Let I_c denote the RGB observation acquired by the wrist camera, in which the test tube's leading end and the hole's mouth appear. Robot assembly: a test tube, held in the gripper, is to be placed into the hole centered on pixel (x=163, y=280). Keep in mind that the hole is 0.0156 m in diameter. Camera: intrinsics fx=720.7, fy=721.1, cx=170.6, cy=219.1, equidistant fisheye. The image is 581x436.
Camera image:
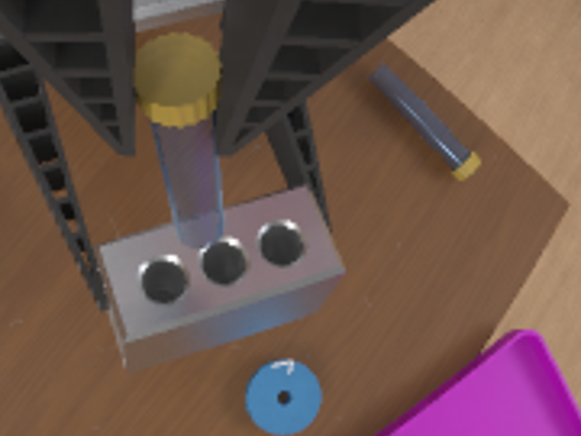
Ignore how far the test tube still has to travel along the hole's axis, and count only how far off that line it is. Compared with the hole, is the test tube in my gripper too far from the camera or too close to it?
It's too far from the camera.

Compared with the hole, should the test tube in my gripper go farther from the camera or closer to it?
It should go closer to the camera.

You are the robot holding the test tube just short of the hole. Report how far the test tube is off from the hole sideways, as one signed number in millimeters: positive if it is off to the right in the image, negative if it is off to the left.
+9.4 mm

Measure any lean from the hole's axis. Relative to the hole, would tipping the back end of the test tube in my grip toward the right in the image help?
Yes
